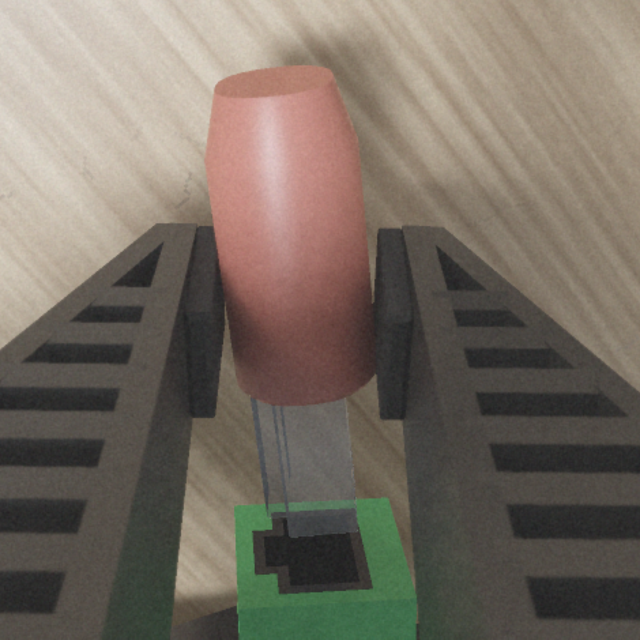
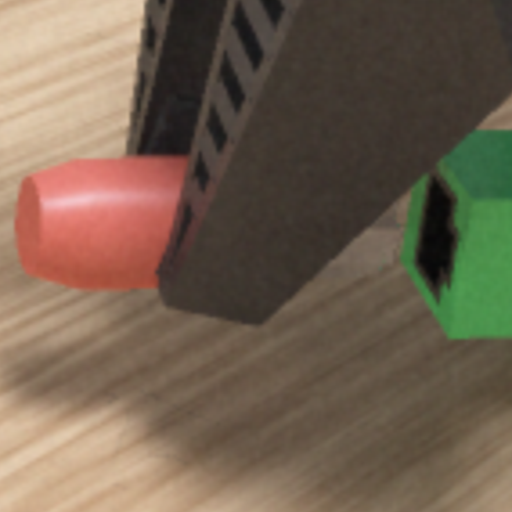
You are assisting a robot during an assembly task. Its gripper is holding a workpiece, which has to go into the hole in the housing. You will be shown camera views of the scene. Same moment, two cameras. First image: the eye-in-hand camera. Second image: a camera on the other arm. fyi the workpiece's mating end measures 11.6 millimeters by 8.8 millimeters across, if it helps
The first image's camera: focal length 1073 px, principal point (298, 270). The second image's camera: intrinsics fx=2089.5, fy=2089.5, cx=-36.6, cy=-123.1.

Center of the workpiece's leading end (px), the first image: (322, 500)
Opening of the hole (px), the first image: (319, 548)
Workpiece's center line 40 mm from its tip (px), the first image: (277, 114)
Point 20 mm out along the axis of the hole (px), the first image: (318, 375)
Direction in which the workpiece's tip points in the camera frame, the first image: [0.11, 0.91, 0.39]
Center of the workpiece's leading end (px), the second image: (380, 218)
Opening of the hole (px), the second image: (434, 231)
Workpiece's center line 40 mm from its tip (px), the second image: (53, 224)
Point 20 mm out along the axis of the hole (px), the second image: (270, 232)
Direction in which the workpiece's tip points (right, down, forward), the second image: [0.97, 0.02, 0.25]
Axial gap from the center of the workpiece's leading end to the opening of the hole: 6.9 mm
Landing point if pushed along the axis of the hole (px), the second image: (436, 218)
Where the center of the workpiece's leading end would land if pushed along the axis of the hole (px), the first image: (322, 558)
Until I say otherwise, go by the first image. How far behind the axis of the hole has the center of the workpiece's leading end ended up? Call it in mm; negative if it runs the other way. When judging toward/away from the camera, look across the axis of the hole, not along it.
-1.6
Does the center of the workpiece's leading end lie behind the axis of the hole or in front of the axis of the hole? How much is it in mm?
In front, 1.6 mm
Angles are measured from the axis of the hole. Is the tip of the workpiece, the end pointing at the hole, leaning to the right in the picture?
Yes
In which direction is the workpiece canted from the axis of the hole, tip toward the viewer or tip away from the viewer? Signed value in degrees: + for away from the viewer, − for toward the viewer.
3
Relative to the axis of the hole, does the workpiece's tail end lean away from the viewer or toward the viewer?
Toward
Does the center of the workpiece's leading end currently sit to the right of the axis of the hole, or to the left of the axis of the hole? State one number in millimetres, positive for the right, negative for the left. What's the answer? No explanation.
0.4
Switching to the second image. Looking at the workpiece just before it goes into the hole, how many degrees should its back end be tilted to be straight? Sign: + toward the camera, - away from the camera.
-6°
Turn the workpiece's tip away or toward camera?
toward
